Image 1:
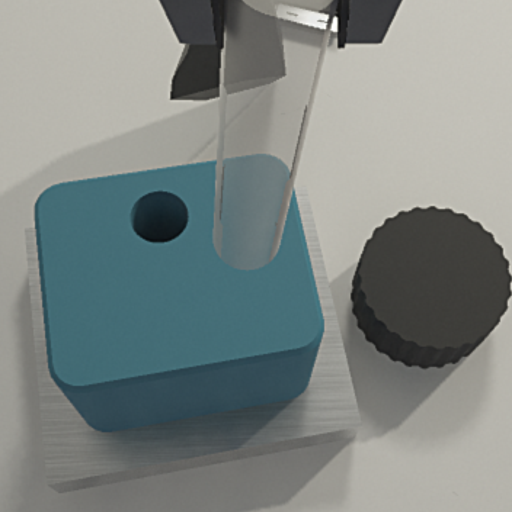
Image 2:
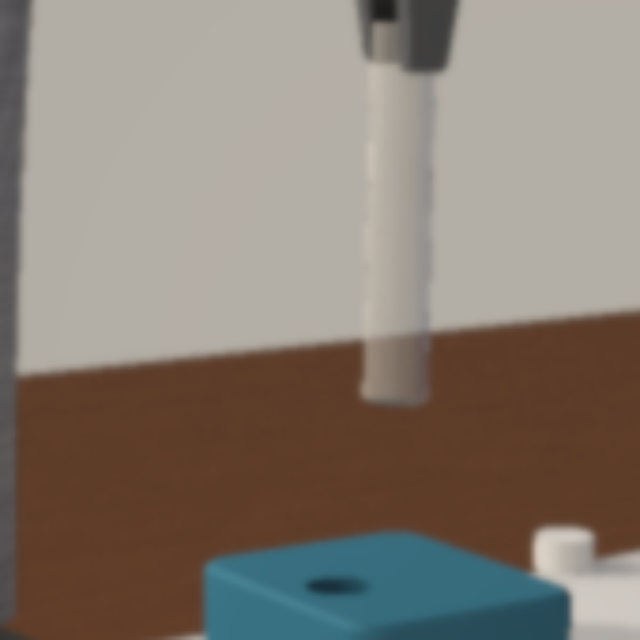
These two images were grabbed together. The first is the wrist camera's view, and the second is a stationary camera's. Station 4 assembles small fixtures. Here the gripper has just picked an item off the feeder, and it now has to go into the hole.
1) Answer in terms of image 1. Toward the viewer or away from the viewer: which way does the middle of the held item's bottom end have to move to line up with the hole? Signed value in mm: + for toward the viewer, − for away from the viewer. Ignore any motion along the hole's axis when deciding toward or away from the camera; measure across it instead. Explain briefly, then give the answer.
Image 1: tip at (246, 240), hole at (159, 216)
Image 2: tip at (395, 400), hole at (339, 586)
Let g be the gap along the axis, d the offset away from image 1's camera, and s the offset to the right in image 1
s ≈ 24.3 mm
In image 1 it looks -10.4 mm out along the axis: 0.45 g + 0.89 d - 0.09 s = -10.4
In image 2 it looks 51.8 mm out along the axis: 0.97 g - 0.13 d + 0.22 s = 51.8
Solving: g = 43.7 mm, d = -31.3 mm
Answer: -31.3
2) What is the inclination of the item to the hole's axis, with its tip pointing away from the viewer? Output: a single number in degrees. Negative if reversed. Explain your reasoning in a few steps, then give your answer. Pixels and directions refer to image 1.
If it were straight, the item would be seen about 25° from end-on
It's seen about 23° from end-on
Its top leans 25 - 23 = 2° toward the viewer, so its tip points away from the viewer
Answer: 2
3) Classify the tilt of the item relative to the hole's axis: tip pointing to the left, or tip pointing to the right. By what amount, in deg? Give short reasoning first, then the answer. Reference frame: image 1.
Tip at (246, 240)
50 mm back along its center line: (259, 147)
If it were straight, that would be at (248, 141)
The difference has a component of 10.6 px to the right
At about 4.78 px/mm, that's 10.6 / 4.78 = 2.2 mm
Its top leans asin(2.2 / 50) = 3° that way, so its tip points to the left
Answer: Left, 3°
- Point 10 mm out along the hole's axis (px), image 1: (156, 202)
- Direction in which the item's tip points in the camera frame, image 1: [-0.09, 0.36, 0.93]
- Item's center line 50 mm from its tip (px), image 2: (399, 221)
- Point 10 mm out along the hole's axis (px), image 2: (340, 550)
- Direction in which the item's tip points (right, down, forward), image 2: [-0.04, 0.99, 0.13]
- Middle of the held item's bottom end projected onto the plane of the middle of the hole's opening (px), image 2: (392, 553)
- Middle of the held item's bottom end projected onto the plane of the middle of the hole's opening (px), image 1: (245, 298)
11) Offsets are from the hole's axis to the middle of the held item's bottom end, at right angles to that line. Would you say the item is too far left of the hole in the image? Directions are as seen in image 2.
No
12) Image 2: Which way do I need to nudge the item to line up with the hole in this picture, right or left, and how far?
Left, 14.3 mm
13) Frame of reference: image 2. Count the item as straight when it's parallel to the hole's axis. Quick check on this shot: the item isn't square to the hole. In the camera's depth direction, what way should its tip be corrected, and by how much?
Away from the camera, 3°
